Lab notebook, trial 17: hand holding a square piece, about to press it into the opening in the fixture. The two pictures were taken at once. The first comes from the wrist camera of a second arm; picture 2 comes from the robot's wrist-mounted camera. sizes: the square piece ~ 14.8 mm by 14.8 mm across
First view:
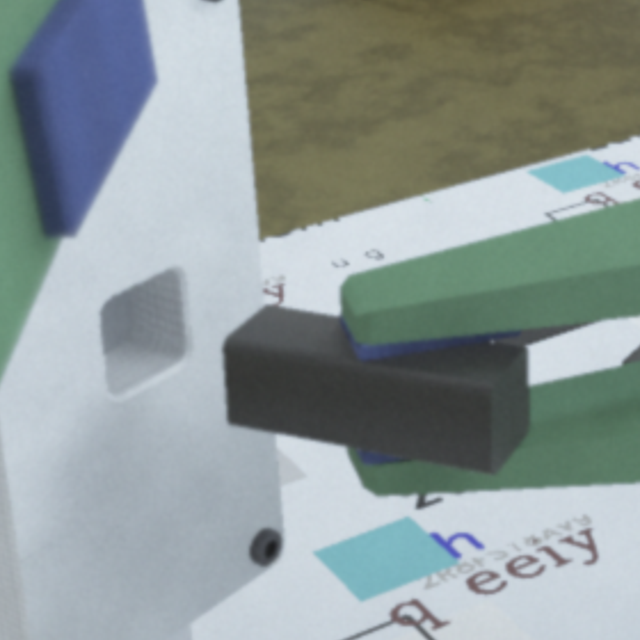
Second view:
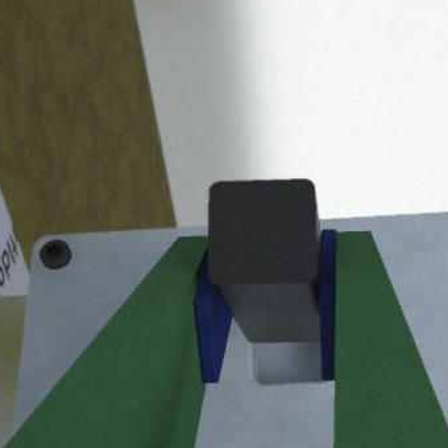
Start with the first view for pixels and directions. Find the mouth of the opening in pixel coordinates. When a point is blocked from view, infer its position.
(147, 333)
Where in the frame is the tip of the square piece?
(249, 363)
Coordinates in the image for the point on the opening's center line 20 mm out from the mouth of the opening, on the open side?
(239, 366)
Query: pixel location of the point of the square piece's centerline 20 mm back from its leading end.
(367, 385)
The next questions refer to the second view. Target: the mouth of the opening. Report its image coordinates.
(293, 342)
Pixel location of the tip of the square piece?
(285, 302)
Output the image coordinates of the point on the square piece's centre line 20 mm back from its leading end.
(276, 274)
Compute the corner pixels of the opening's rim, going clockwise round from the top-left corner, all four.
(251, 308), (333, 303), (337, 379), (252, 383)
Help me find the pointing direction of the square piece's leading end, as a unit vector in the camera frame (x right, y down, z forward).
[0.06, 0.20, 0.98]
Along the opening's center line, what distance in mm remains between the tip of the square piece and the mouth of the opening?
20.5 mm
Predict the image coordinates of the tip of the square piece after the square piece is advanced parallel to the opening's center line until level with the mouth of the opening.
(293, 350)
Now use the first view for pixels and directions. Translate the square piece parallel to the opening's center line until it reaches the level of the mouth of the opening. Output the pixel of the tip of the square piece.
(155, 330)
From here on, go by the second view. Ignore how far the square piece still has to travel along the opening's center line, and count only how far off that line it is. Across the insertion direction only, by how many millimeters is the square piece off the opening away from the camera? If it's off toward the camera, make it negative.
-1.6 mm
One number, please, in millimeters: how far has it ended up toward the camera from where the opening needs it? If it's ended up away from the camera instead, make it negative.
+1.6 mm
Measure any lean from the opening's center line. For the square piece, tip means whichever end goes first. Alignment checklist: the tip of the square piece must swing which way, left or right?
left
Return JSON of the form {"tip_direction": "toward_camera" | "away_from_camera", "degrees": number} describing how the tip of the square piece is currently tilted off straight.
{"tip_direction": "away_from_camera", "degrees": 15}
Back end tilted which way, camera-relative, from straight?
Toward the camera.
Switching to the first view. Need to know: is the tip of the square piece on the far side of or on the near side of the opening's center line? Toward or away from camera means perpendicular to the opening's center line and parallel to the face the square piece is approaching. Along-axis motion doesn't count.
Far side
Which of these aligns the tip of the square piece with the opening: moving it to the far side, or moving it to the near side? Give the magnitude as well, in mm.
1.4 mm to the near side
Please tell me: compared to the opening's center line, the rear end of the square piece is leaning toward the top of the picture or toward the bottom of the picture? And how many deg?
9° up
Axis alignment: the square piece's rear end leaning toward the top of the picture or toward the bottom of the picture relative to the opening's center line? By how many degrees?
9° up
